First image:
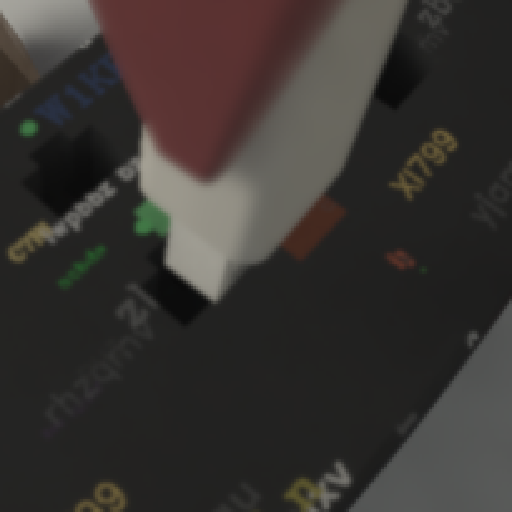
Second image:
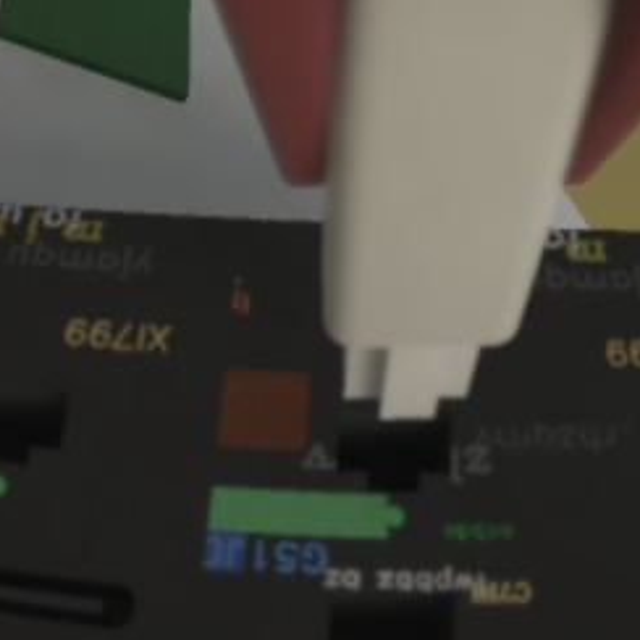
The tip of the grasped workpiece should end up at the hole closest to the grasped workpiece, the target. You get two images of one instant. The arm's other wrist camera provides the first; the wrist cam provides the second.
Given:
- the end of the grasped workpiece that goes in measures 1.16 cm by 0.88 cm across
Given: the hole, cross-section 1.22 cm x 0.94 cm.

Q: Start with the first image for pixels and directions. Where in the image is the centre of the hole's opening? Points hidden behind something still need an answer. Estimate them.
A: [197, 273]
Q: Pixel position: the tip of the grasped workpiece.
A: [225, 245]
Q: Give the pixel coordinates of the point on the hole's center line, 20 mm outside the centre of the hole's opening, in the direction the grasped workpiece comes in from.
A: [211, 183]
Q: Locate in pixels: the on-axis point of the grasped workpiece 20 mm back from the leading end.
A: [250, 142]
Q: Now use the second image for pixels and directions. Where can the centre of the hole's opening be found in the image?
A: [394, 441]
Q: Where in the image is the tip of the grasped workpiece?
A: [403, 369]
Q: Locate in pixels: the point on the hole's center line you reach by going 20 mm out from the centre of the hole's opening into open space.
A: [411, 348]
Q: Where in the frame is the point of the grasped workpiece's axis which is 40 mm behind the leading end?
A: [450, 63]
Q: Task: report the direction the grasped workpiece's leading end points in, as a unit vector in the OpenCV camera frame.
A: [0.00, 0.71, 0.70]
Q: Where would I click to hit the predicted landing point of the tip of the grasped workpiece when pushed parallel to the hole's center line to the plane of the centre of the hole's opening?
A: [394, 417]
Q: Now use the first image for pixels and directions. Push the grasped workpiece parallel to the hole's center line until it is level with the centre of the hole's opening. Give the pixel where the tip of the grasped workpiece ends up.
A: [216, 288]
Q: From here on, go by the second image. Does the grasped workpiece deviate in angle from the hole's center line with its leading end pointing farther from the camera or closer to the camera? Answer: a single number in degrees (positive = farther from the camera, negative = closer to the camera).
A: -1
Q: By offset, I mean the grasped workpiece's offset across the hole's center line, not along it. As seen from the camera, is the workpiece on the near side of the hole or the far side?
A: far
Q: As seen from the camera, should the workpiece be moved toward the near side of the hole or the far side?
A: near
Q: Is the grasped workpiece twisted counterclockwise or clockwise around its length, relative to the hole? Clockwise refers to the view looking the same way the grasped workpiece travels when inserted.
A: counterclockwise
